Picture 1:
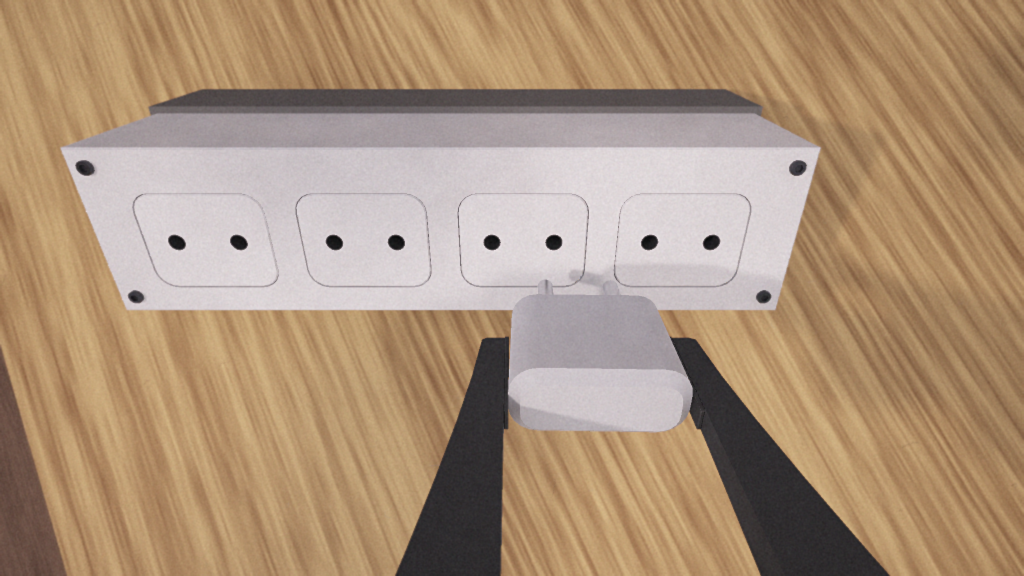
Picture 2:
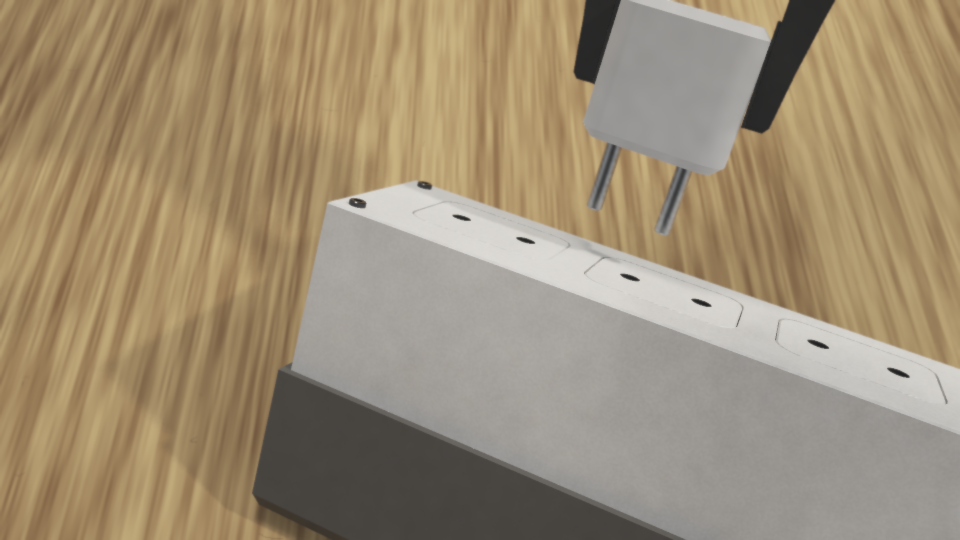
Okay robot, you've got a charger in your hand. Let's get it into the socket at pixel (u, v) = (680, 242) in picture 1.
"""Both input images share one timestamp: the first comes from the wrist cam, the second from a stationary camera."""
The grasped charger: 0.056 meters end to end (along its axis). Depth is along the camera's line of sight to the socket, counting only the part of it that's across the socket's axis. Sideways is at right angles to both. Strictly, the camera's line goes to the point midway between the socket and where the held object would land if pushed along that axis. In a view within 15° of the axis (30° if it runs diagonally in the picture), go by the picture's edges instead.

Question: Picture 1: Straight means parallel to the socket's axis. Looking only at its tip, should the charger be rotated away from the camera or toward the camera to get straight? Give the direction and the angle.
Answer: Toward the camera, 3°

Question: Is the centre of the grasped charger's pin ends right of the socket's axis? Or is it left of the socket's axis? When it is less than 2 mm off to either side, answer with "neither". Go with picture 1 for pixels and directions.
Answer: Left

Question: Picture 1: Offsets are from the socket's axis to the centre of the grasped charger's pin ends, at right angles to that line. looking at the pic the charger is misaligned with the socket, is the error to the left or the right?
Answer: to the left
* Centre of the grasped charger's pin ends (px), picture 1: [577, 285]
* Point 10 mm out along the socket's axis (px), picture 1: [689, 256]
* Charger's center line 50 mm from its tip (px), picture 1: [597, 391]
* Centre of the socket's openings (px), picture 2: [493, 229]
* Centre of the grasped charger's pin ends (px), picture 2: [627, 220]
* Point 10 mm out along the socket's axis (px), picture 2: [503, 193]
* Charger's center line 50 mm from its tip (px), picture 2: [691, 32]
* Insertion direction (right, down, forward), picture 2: [-0.25, 0.92, 0.29]
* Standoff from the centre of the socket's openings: 12 mm
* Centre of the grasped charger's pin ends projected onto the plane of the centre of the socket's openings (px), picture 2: [613, 263]
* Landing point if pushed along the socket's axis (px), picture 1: [573, 267]

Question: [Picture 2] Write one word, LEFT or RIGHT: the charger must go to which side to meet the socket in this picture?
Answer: LEFT
